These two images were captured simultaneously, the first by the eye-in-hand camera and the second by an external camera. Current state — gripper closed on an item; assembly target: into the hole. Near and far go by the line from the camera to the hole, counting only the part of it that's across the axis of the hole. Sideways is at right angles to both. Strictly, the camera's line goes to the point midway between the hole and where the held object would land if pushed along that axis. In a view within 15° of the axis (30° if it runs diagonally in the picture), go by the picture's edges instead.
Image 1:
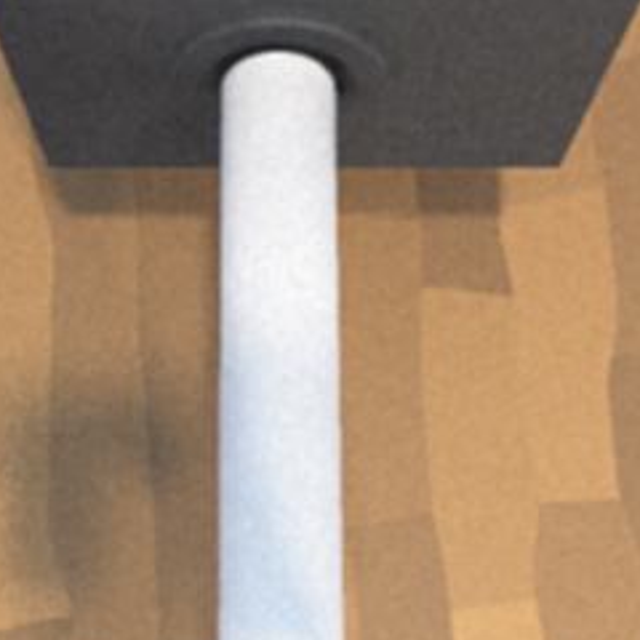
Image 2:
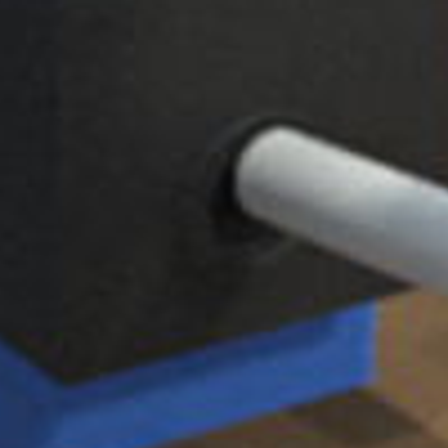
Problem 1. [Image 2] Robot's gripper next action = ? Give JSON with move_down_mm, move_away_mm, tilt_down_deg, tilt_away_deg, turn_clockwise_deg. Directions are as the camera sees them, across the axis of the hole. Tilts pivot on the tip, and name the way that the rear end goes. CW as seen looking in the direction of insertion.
{"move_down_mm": 3.9, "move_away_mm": 3.0, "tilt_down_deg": 5, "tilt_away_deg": 3, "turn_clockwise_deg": 0}
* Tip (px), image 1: (278, 92)
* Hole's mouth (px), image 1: (278, 93)
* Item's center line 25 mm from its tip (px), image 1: (279, 310)
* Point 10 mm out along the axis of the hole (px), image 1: (278, 179)
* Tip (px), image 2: (275, 175)
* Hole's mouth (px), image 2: (263, 202)
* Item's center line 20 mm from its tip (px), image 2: (363, 210)
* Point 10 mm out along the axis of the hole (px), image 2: (306, 227)
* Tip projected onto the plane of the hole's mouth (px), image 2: (263, 168)
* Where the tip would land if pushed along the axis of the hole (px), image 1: (278, 66)

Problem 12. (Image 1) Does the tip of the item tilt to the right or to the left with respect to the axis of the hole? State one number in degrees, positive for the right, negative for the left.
0

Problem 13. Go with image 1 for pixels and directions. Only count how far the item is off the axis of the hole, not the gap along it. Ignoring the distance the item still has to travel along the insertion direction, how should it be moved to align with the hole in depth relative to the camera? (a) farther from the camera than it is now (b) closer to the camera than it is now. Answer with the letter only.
a

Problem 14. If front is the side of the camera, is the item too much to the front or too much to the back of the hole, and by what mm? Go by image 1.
Too much to the front, 5 mm.
